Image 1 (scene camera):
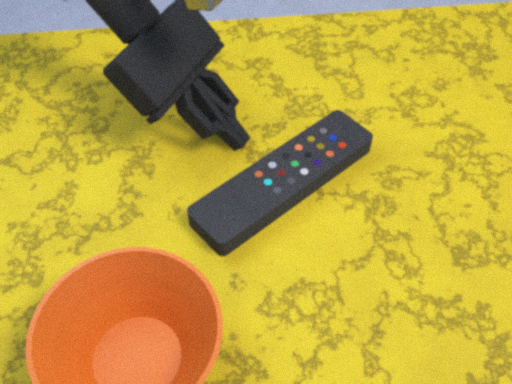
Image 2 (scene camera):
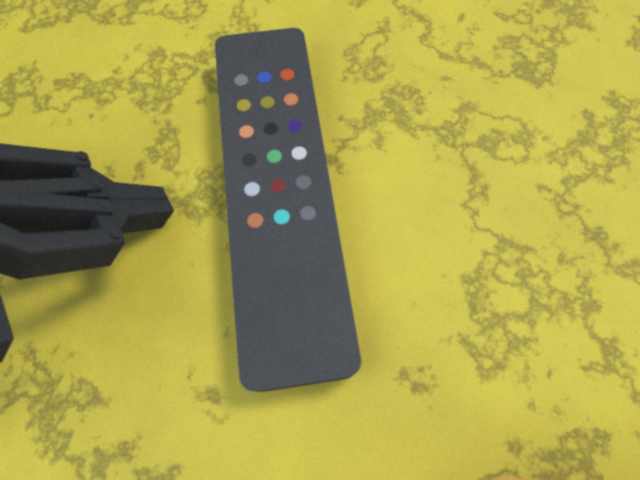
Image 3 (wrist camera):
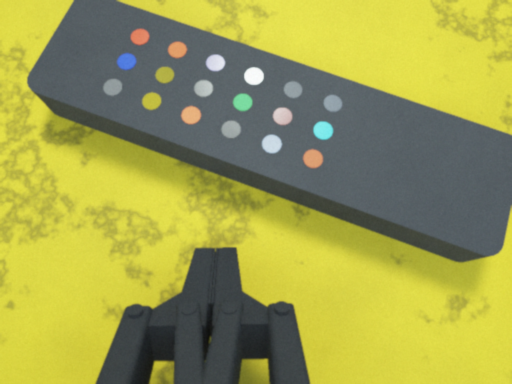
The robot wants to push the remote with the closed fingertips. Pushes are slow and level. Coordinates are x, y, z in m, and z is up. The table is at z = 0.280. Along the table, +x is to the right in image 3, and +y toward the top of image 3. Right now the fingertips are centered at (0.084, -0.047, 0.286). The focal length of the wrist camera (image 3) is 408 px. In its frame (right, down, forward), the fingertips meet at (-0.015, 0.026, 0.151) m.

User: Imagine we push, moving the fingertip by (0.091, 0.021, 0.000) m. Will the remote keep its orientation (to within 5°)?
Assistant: No
